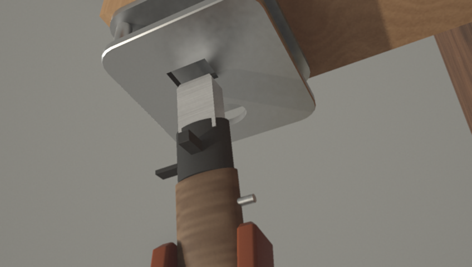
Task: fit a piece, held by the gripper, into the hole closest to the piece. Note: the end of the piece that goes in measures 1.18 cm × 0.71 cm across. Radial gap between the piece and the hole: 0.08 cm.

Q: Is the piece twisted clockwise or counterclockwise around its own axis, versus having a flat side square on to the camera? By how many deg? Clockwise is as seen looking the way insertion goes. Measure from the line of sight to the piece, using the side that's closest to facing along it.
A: 26.4° counterclockwise
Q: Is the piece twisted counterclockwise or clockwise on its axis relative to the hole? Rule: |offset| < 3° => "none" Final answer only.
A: none
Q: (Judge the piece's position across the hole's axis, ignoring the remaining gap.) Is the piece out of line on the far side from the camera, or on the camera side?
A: On the far side from the camera, 1 mm.
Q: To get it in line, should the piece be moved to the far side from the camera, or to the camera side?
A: To the camera side, 1 mm.
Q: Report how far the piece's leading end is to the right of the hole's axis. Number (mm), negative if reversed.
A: 2
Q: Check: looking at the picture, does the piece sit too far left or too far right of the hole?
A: Too far right
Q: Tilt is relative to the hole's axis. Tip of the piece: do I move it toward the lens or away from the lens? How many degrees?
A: Away from the lens, 5.7°
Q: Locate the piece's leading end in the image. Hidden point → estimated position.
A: (199, 84)
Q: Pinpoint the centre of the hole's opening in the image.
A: (192, 75)
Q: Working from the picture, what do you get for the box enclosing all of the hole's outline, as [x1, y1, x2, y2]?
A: [166, 58, 218, 91]
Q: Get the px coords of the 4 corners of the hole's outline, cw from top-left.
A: (166, 73), (204, 58), (218, 77), (181, 91)
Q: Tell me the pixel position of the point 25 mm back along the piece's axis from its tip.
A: (204, 155)
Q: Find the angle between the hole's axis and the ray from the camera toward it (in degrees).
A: 44.3
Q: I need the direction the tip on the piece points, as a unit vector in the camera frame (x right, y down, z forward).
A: [-0.10, -0.84, 0.53]
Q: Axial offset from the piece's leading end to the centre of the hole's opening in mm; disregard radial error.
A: 3 mm
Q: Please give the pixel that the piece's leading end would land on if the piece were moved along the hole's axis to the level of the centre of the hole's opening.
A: (199, 78)
